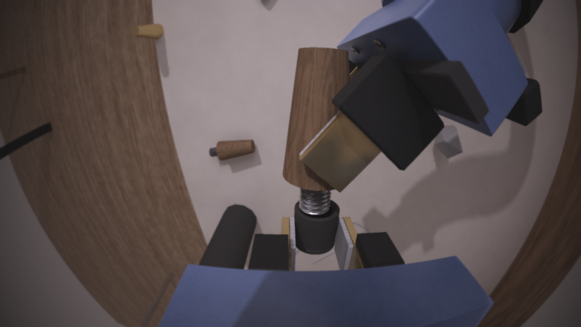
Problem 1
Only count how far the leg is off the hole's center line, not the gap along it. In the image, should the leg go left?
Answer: No
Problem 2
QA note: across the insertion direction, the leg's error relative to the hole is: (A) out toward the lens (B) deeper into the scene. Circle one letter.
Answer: A
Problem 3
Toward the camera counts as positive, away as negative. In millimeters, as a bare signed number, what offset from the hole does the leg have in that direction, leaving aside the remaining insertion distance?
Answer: 2
